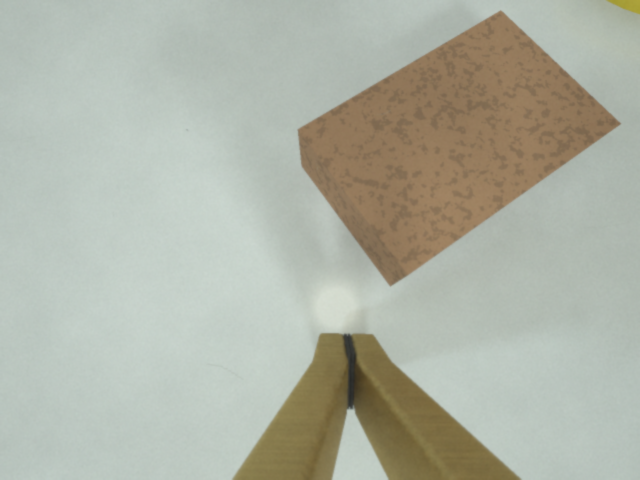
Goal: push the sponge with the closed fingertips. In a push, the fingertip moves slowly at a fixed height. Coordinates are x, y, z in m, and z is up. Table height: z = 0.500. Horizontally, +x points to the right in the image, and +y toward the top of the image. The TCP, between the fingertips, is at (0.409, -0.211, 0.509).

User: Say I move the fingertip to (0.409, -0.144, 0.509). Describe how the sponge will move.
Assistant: It slides, and turns clockwise by about 20° (seen from above).

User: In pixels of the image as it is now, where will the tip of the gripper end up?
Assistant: (341, 184)

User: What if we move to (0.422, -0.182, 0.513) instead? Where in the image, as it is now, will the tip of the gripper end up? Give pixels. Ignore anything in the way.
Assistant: (379, 276)

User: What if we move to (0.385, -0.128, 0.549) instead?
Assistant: (272, 80)
